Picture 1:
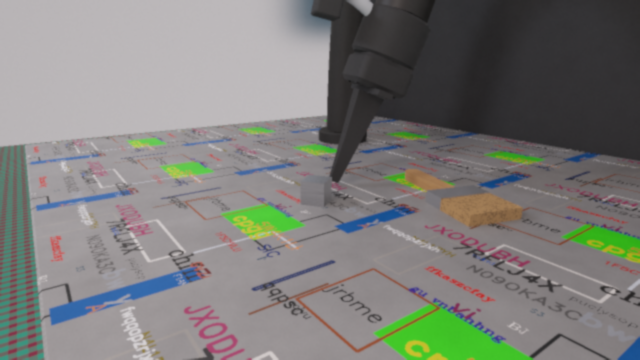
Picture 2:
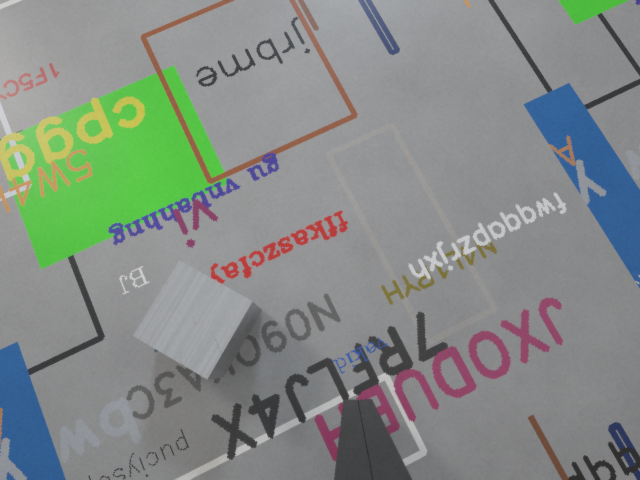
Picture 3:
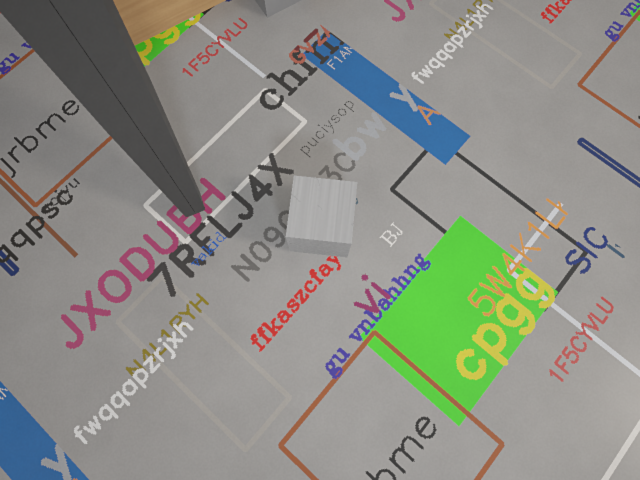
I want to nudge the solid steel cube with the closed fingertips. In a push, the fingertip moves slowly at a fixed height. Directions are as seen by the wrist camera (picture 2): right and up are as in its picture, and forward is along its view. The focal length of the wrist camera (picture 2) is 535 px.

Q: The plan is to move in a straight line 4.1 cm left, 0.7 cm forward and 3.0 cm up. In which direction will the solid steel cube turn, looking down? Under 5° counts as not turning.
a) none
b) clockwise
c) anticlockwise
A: c

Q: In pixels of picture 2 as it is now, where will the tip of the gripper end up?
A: [231, 317]

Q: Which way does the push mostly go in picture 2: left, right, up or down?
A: left

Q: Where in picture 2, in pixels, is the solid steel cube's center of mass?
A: [202, 321]

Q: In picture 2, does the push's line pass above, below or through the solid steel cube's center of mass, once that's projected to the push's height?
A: Above it
